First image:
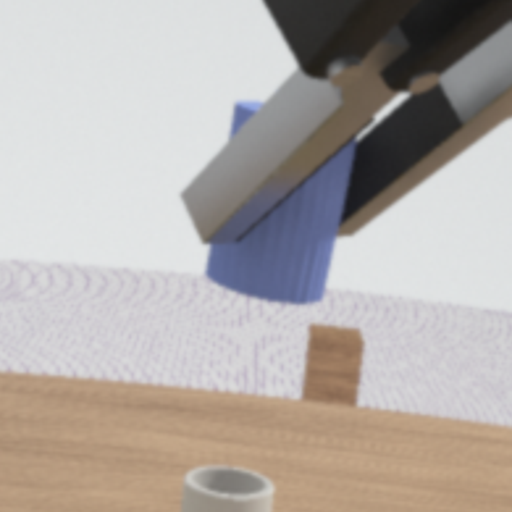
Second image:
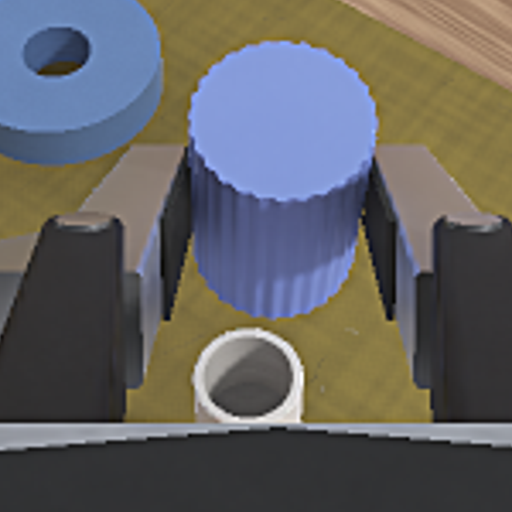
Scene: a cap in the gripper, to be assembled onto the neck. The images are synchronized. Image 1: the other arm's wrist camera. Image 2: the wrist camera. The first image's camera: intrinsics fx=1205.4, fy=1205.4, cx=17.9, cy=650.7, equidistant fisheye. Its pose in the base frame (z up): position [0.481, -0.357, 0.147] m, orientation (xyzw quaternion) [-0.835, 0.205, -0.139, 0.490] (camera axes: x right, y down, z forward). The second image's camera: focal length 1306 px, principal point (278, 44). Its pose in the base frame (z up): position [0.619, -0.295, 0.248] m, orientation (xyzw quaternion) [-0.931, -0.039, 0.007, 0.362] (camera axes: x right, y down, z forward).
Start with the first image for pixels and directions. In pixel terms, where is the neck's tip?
(229, 481)

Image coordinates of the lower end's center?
(264, 284)

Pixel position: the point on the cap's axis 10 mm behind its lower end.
(275, 227)

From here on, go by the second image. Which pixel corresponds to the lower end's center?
(273, 243)

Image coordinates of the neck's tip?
(248, 376)

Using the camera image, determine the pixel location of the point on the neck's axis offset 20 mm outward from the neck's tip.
(248, 303)

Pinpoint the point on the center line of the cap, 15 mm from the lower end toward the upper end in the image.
(278, 184)

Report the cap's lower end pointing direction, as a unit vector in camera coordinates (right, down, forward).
[-0.04, 0.58, 0.81]

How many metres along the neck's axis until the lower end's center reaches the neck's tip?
0.0353 m

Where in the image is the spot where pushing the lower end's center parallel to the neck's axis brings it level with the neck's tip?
(270, 380)

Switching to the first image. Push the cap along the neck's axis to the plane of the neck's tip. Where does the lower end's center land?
(244, 479)

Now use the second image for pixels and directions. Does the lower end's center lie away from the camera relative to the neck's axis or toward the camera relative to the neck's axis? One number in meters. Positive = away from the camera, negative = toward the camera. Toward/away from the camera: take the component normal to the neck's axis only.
-0.0006

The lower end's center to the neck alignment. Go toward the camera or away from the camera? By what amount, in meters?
0.0006 m away

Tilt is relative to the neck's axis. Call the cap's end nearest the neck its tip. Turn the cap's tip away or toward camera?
toward

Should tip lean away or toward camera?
toward

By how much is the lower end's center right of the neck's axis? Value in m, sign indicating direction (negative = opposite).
+0.0032

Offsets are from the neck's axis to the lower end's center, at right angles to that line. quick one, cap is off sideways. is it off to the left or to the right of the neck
to the right
